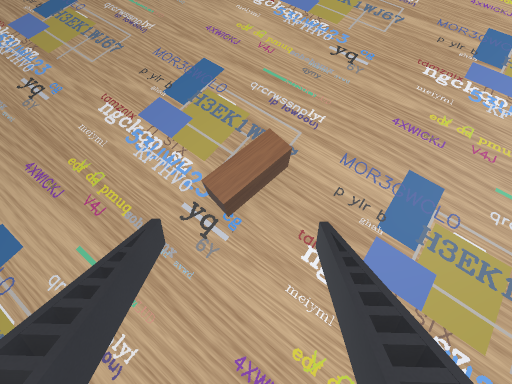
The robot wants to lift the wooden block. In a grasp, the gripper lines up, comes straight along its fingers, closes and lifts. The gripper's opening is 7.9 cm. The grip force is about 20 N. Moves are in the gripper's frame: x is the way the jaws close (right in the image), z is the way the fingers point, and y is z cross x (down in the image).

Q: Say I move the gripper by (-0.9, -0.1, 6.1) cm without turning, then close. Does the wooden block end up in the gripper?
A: Yes.
